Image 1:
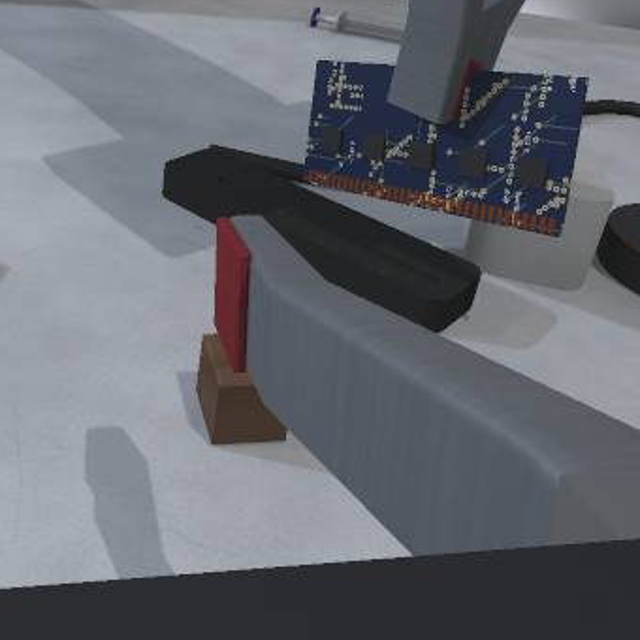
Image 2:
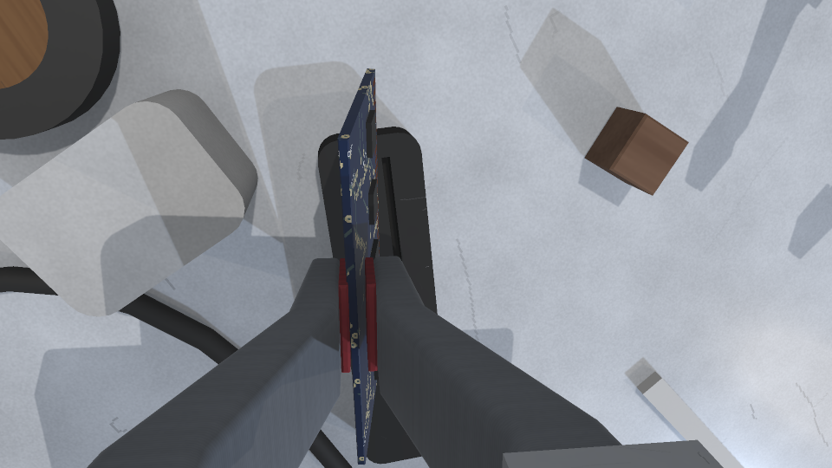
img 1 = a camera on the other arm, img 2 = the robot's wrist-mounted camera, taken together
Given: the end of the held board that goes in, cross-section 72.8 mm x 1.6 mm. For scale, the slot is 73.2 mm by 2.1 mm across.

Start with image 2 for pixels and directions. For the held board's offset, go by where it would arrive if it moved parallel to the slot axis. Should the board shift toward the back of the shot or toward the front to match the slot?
Toward the back

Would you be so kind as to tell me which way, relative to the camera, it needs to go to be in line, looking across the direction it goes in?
Away from the camera

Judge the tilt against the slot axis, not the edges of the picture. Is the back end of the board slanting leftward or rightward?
It slants leftward.

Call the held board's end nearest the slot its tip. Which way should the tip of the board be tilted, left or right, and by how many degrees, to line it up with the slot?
Left, 14 degrees

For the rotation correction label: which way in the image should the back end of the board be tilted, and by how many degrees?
Right, 14°

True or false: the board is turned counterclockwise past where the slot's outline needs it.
False

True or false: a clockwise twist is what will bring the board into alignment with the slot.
False

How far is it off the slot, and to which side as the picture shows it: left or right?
2 mm to the left

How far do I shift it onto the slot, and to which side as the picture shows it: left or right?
2 mm to the right

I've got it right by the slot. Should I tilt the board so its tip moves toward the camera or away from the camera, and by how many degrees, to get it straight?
Tip away from the camera, 10°

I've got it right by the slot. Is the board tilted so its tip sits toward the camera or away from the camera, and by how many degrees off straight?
Tip toward the camera, 10°
